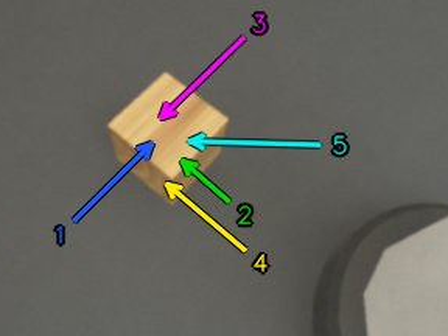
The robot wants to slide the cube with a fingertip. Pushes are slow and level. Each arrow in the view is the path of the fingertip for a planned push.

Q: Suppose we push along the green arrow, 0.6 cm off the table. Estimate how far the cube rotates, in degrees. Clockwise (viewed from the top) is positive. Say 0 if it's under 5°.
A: 0
